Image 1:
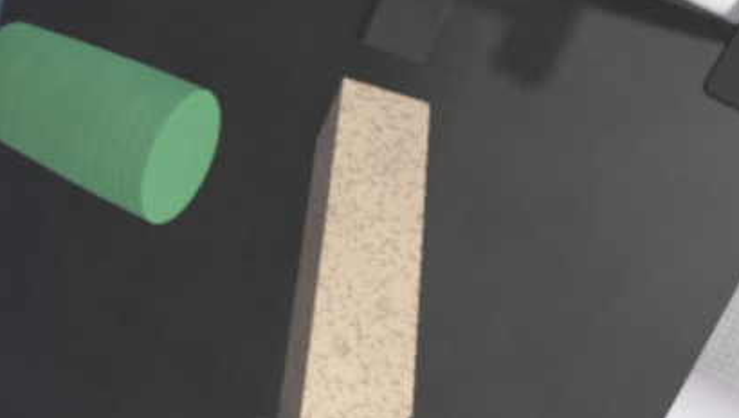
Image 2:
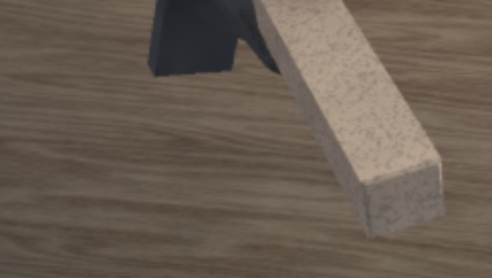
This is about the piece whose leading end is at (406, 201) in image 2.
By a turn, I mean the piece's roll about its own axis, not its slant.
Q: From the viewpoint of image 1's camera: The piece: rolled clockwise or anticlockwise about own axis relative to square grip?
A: Clockwise
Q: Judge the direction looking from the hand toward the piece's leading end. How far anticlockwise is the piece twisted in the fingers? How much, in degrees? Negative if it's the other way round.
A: -18
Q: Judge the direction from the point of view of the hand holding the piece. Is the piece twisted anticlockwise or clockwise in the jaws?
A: Clockwise
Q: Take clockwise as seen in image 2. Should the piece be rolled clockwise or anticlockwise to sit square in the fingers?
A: Clockwise
